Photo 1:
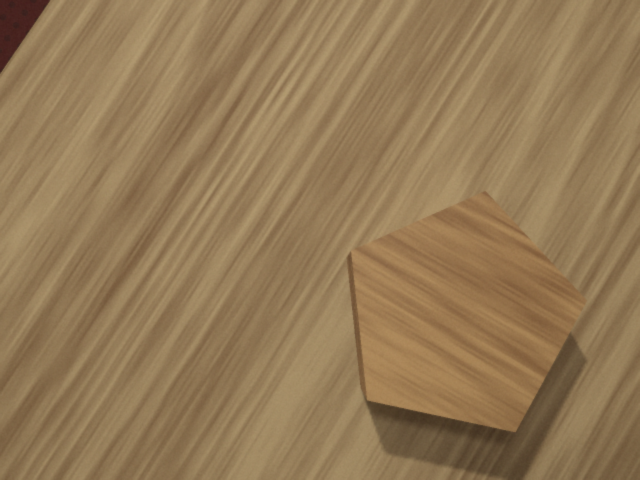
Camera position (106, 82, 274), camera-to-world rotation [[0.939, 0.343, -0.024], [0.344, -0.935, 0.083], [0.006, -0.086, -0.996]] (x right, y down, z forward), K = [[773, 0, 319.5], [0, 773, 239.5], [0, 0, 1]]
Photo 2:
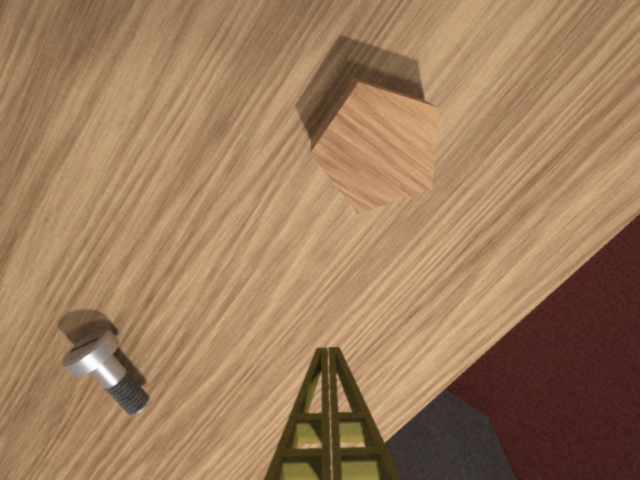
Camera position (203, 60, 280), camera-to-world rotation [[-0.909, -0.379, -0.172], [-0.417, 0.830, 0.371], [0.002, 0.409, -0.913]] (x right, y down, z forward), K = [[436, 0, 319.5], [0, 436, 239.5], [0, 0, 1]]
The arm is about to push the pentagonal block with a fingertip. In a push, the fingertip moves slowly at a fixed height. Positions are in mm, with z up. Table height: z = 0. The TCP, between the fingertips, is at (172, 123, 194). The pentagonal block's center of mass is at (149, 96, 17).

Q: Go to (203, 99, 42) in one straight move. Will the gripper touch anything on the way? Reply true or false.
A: false
